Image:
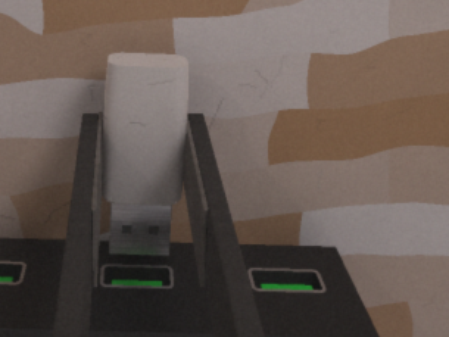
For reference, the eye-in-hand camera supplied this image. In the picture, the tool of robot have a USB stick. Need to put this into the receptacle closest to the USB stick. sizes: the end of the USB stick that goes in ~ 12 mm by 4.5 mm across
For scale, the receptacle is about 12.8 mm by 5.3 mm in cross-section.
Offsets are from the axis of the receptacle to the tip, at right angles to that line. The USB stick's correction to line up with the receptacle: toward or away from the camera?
Toward

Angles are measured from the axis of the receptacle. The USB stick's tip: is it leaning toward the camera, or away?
toward
